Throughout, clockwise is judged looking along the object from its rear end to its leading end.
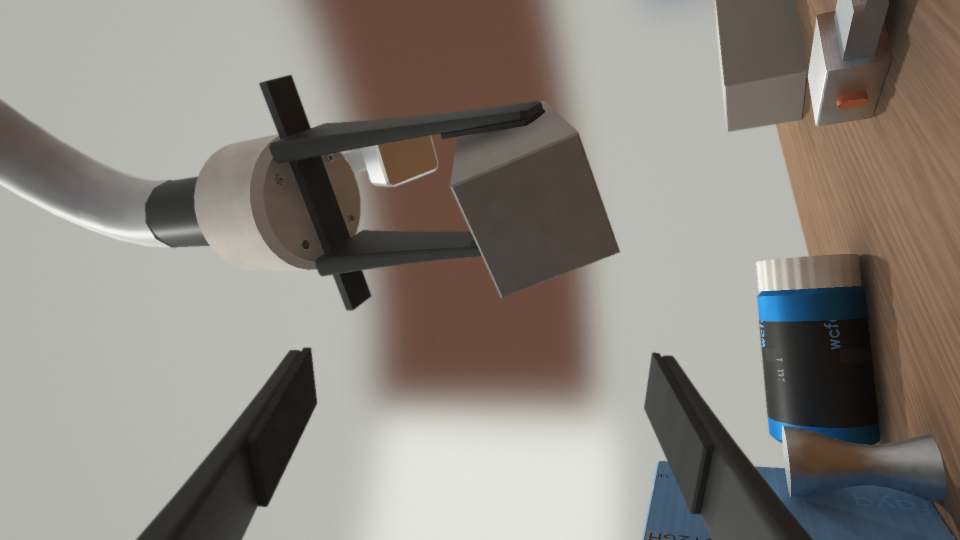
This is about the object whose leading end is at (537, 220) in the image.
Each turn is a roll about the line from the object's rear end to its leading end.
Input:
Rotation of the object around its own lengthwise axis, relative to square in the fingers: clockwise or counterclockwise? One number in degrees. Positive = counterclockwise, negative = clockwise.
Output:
-9
